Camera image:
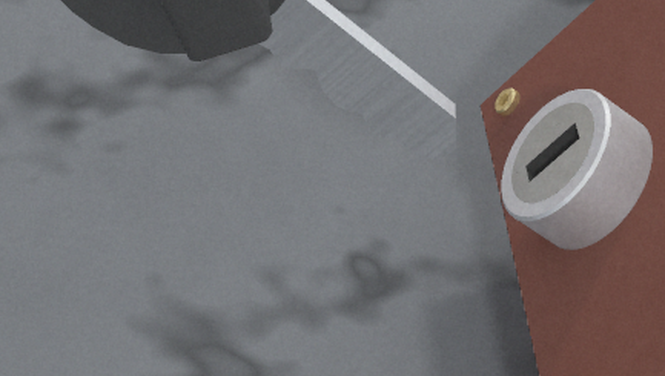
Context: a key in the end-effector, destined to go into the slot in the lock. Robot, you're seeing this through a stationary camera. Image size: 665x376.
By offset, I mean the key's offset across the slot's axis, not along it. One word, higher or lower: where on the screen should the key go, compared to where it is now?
higher
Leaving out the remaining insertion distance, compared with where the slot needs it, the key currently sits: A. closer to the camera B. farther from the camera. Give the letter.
A
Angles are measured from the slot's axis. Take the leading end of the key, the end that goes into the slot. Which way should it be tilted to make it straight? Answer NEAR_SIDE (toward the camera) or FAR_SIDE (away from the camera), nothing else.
FAR_SIDE
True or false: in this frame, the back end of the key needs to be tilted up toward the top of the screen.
False
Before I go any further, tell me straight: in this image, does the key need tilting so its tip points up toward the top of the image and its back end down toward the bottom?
Yes
